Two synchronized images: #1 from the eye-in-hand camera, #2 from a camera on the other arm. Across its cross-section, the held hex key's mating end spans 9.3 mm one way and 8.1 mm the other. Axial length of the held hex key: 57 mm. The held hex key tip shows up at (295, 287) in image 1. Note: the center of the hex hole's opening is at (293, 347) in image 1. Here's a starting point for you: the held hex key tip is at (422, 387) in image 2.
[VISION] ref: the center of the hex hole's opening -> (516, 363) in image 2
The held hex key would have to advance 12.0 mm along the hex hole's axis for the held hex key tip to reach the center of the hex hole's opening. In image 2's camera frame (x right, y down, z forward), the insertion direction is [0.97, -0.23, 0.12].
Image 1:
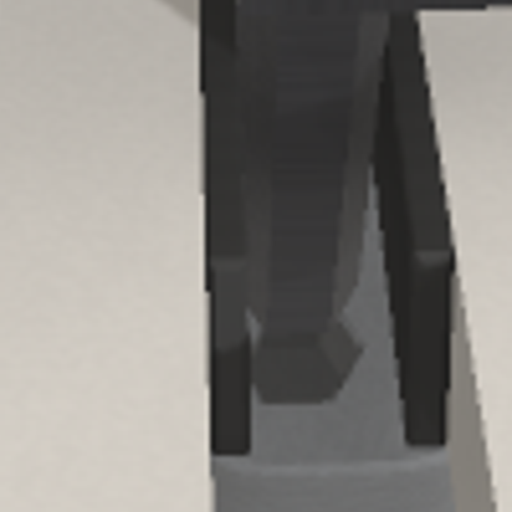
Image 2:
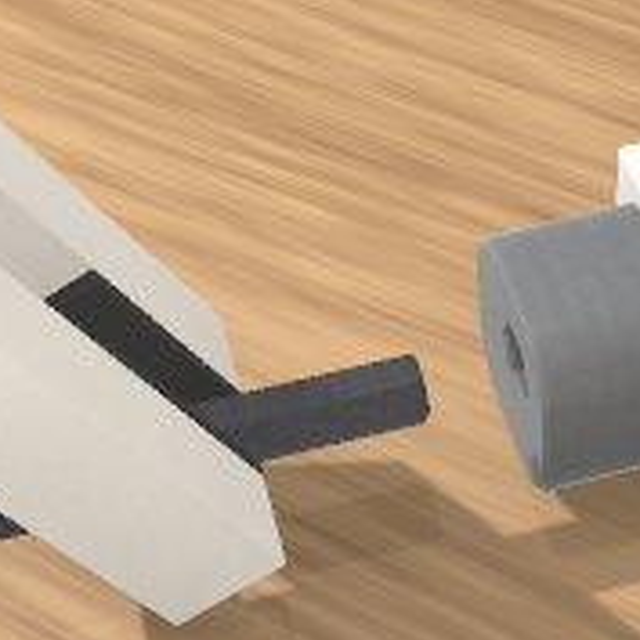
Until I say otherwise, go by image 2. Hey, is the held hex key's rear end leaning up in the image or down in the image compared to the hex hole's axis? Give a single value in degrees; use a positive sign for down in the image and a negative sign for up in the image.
0
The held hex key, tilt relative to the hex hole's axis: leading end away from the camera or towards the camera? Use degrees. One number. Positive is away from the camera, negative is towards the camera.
0
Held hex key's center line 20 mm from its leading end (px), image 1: (303, 175)
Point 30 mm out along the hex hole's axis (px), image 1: (302, 189)
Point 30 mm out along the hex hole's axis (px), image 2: (278, 420)
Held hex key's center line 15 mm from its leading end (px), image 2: (302, 415)
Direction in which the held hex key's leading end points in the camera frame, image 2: [0.97, -0.22, 0.11]
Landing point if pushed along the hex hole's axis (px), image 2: (516, 365)
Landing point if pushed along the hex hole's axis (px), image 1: (292, 345)
